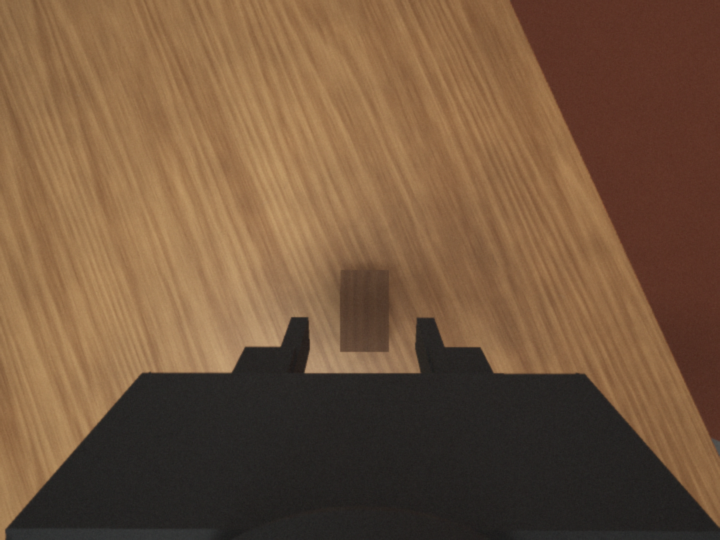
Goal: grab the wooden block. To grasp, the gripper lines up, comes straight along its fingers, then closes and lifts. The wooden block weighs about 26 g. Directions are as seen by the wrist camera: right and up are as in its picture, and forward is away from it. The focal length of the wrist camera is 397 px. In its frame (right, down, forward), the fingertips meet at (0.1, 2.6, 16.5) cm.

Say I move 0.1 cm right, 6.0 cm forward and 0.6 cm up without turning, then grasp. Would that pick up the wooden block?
No.

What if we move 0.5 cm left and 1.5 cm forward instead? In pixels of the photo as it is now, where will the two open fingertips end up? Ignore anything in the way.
(302, 326) and (399, 326)

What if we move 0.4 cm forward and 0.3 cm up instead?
(310, 323) and (414, 323)

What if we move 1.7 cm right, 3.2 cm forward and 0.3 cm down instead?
(351, 328) and (439, 328)

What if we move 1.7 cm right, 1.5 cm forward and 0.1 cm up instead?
(352, 324) and (449, 324)
